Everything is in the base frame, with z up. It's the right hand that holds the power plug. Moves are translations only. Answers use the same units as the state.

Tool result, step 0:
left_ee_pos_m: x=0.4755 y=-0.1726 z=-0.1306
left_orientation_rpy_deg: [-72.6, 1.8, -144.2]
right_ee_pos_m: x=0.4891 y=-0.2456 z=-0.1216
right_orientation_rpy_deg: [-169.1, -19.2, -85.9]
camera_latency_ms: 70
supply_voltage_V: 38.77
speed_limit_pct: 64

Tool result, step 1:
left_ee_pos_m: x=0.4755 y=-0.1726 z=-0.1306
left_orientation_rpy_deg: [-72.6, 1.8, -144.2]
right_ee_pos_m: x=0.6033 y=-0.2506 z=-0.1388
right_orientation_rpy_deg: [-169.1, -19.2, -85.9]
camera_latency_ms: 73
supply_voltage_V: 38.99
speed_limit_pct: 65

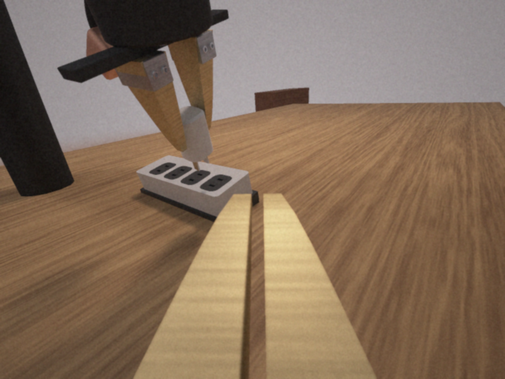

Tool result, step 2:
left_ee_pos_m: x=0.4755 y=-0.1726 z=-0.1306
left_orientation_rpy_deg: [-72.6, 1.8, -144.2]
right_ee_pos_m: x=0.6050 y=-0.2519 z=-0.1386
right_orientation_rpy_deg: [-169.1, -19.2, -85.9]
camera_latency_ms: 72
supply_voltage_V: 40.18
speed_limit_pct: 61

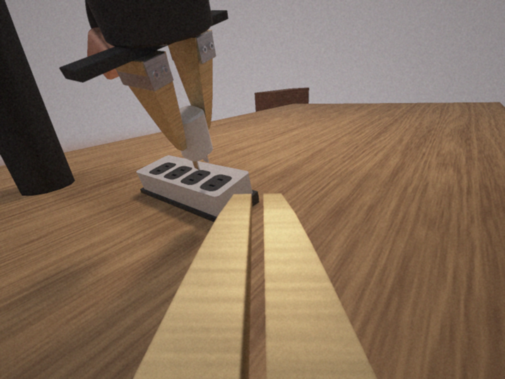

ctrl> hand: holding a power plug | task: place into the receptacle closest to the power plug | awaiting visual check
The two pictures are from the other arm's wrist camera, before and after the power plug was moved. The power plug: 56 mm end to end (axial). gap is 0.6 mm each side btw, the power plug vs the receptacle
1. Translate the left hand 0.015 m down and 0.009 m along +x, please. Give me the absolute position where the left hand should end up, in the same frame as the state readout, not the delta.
x=0.4845 y=-0.1726 z=-0.1456
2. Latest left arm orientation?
[-72.6, 1.8, -144.2]
